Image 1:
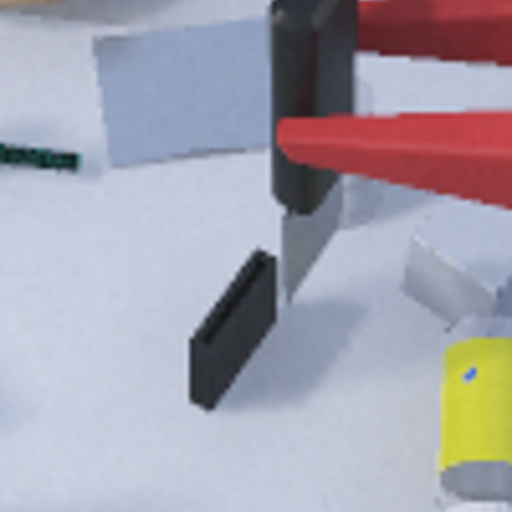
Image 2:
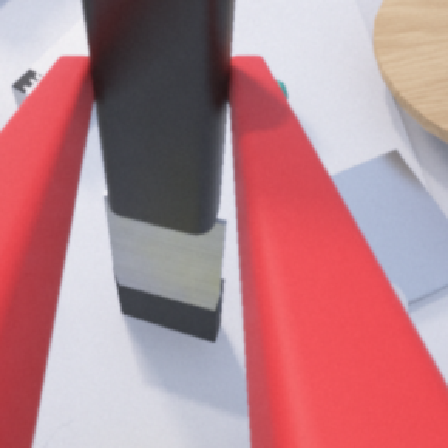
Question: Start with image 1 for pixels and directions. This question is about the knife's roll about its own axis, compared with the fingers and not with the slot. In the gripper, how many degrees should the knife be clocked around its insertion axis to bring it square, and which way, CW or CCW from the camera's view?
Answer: 16° CCW

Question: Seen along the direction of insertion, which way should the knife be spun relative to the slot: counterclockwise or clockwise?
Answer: It should be spun clockwise.

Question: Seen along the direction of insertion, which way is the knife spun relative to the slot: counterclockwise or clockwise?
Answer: It's spun counterclockwise.

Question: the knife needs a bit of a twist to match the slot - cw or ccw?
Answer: cw

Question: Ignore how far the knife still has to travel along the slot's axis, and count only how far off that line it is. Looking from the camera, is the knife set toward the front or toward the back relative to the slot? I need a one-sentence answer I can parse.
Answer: It is set toward the front.

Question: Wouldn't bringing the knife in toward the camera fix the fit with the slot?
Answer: No

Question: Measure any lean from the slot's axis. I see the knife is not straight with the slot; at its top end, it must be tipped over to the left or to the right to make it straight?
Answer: It must be tipped to the right.

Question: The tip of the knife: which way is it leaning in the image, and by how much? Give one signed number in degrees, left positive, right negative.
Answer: -2°

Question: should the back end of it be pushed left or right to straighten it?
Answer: right

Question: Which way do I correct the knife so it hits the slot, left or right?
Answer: left
